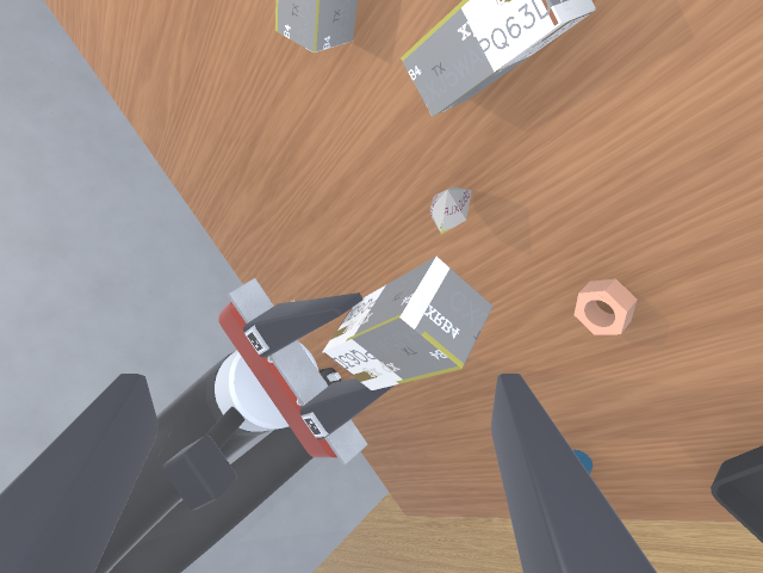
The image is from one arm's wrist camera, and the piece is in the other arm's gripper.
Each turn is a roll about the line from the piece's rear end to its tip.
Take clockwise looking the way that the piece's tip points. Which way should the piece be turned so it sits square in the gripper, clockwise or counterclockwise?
counterclockwise
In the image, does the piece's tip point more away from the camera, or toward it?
toward
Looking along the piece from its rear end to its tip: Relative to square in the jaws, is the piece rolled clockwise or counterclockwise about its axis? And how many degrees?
clockwise, 19°
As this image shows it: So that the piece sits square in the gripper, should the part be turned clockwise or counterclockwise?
clockwise
